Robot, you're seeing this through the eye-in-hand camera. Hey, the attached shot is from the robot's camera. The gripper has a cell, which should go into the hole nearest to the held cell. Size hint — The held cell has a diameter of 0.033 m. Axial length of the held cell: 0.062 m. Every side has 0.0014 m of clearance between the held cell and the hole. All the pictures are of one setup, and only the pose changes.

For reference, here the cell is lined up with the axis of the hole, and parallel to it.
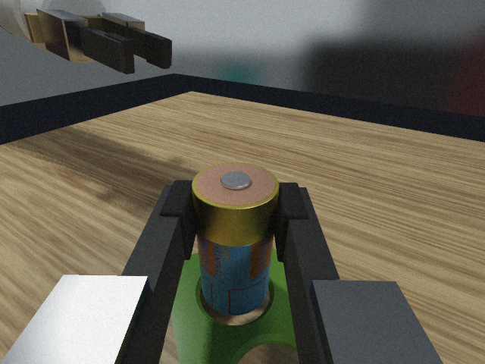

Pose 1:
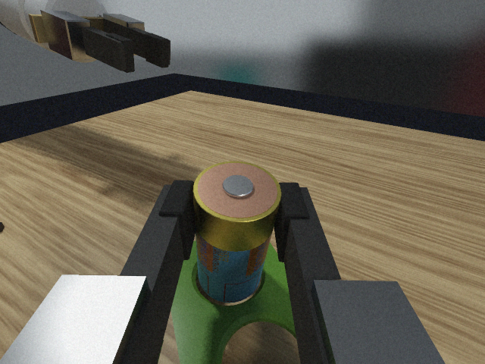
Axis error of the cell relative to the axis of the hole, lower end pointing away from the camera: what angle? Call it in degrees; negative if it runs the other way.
+10

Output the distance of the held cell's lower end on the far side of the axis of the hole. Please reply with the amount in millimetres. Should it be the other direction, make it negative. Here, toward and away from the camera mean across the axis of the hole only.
-2.2
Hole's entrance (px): (228, 272)
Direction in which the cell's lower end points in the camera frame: [-0.08, 0.75, 0.66]

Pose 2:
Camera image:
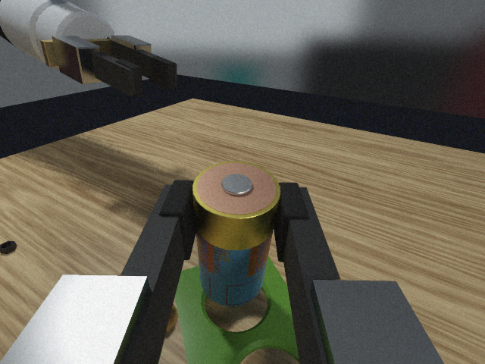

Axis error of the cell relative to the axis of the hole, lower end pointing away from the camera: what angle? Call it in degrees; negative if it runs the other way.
+7

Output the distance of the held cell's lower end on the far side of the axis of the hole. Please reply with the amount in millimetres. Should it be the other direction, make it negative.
-1.2
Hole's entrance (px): (236, 297)
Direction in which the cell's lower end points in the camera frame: [-0.06, 0.78, 0.63]

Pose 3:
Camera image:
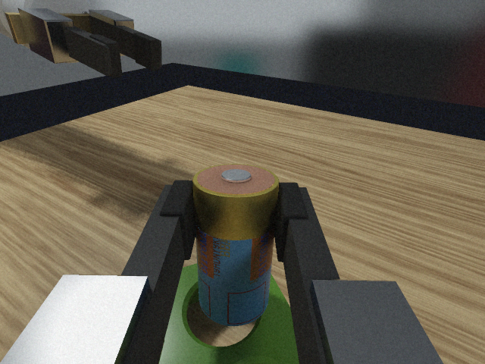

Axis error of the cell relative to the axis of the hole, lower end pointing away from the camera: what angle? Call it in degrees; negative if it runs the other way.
-11

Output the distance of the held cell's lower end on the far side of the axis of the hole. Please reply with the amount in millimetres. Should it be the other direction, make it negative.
-0.9
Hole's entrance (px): (222, 305)
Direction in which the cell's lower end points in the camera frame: [-0.03, 0.92, 0.39]

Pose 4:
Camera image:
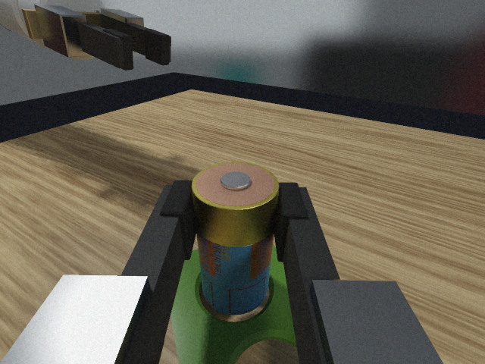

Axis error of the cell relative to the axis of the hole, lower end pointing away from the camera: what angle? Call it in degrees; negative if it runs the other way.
0

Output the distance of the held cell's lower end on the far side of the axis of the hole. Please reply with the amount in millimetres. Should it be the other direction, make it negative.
0.0
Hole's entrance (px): (234, 284)
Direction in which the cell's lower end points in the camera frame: [-0.02, 0.84, 0.54]

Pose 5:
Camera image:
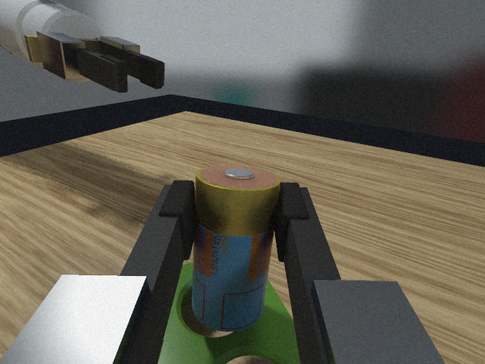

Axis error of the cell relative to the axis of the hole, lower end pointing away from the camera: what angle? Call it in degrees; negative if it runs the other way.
-10

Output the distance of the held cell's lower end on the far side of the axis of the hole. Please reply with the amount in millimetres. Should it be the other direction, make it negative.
-10.0
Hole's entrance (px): (216, 300)
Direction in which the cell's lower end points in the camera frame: [-0.08, 0.95, 0.30]
